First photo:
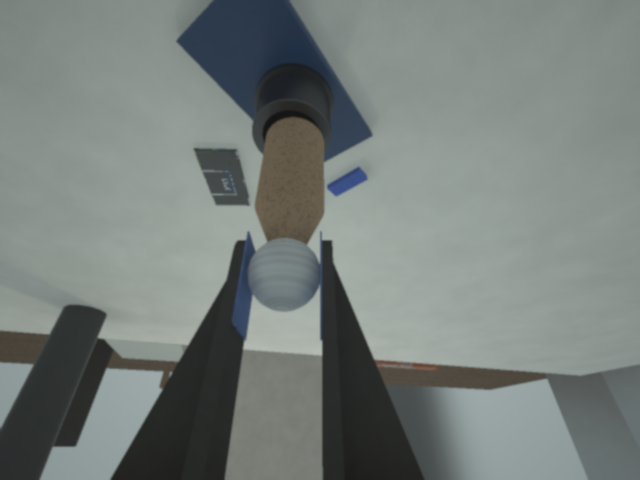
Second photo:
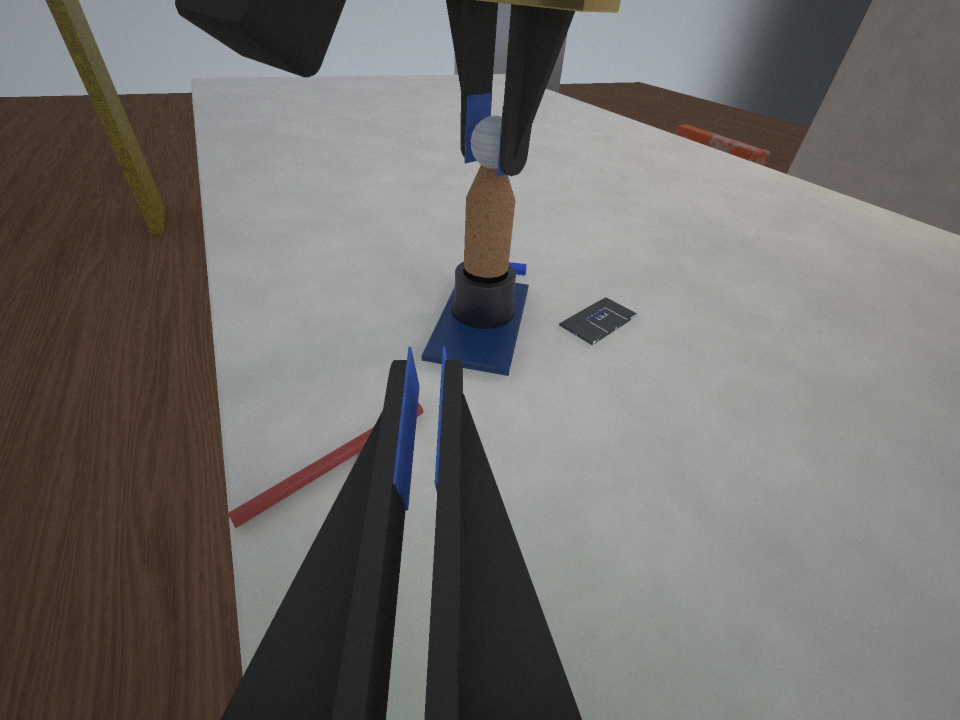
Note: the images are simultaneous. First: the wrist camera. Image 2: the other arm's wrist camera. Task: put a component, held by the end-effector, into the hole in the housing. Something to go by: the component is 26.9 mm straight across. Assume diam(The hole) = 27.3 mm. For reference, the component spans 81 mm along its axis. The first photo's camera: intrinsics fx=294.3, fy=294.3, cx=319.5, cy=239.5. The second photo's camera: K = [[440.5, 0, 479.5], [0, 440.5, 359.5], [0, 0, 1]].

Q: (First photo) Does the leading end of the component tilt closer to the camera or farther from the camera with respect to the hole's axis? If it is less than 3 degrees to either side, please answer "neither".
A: neither
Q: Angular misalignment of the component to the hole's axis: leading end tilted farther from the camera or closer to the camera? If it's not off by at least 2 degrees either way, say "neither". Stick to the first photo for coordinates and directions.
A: neither
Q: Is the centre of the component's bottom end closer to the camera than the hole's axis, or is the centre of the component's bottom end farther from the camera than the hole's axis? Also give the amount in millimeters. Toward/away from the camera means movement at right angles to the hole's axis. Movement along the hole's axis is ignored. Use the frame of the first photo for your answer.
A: 1.4 mm farther
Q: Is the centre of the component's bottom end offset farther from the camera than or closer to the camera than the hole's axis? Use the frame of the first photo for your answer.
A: Farther
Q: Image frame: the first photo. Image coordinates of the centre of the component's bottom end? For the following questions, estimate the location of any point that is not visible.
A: (295, 143)
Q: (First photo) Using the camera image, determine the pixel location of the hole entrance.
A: (291, 137)
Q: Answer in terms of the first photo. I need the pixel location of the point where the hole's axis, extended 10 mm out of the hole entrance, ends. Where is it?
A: (290, 151)
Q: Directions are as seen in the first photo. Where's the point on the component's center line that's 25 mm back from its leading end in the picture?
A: (292, 180)
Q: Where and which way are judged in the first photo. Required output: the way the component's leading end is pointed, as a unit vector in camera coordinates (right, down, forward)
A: [0.00, -0.82, 0.58]
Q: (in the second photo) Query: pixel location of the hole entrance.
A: (485, 272)
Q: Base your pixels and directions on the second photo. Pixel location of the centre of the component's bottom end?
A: (485, 266)
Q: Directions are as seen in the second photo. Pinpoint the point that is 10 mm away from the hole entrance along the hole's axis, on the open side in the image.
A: (486, 256)
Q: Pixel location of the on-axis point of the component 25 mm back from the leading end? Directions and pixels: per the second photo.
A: (488, 227)
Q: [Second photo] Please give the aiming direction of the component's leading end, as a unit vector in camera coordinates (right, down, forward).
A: [-0.05, 0.76, 0.65]
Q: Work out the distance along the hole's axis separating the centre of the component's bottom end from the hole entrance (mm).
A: 2.2
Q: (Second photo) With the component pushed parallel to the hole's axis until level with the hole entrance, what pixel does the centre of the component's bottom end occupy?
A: (485, 270)
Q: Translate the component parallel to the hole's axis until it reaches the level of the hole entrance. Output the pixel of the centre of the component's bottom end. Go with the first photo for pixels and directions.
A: (295, 140)
